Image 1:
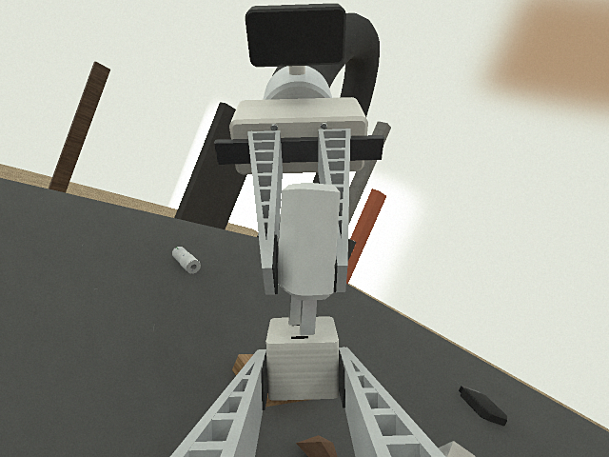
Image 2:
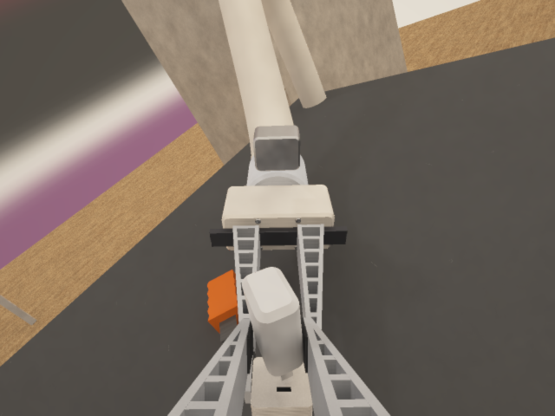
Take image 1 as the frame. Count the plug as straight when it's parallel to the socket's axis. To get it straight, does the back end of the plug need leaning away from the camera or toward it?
Toward the camera
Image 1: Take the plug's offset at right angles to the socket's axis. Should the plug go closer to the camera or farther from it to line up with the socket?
Farther
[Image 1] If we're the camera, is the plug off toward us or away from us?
toward us
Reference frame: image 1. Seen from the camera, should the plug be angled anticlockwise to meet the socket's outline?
No
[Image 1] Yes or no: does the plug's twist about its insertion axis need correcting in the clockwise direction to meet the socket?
Yes
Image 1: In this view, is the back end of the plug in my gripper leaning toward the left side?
No
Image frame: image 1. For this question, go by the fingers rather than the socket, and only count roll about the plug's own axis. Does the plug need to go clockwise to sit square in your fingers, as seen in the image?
Yes
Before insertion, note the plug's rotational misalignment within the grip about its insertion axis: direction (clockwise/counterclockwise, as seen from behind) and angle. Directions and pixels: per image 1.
Counterclockwise, 22°
